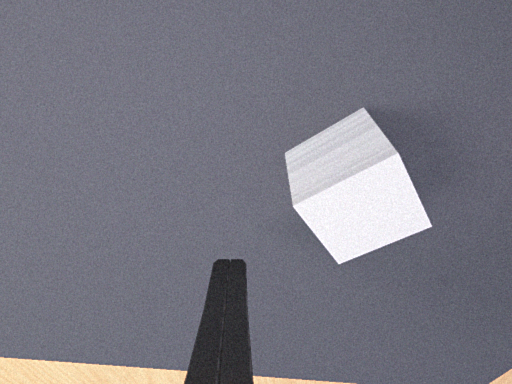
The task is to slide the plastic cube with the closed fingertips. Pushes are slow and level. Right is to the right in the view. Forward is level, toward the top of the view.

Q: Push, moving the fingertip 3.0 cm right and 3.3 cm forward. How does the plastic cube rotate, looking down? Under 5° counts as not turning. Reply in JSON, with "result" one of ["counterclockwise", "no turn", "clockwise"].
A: {"result": "clockwise"}

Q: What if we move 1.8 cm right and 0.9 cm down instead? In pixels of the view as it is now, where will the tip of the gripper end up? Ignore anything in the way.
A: (280, 242)

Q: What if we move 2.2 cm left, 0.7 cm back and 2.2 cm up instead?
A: (154, 333)
